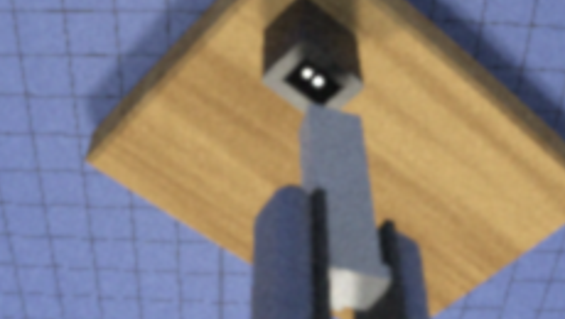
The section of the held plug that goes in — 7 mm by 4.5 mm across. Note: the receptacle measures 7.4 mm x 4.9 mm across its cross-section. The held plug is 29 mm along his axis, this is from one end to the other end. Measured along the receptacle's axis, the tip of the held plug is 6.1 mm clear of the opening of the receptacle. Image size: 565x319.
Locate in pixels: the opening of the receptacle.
(313, 83)
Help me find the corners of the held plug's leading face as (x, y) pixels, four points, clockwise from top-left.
(308, 102), (360, 114), (349, 141), (298, 129)
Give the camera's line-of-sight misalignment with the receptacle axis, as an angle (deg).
34.0
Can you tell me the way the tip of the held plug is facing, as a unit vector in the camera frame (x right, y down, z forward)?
[0.07, -0.64, 0.76]
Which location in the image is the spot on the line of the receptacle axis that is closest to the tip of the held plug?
(314, 110)
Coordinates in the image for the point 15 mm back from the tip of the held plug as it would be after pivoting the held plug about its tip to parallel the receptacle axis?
(335, 199)
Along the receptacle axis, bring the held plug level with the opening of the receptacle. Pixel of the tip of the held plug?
(327, 94)
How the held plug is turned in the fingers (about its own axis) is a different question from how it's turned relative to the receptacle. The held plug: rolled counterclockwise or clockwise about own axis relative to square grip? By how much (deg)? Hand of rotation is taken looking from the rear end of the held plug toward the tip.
14.6° counterclockwise
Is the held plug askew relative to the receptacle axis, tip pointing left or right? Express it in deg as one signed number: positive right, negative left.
-0.6
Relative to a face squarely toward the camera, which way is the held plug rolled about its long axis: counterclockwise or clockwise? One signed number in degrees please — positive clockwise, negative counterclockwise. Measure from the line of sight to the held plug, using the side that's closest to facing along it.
21.8
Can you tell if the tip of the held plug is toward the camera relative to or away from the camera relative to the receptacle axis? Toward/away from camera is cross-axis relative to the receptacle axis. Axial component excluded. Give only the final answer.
Away
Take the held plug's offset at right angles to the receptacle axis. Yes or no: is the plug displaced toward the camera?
No
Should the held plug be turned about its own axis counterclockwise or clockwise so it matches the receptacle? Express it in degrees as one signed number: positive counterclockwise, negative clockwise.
-25.9
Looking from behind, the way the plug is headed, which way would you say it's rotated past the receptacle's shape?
Counterclockwise.
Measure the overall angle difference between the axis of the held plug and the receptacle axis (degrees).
0.7
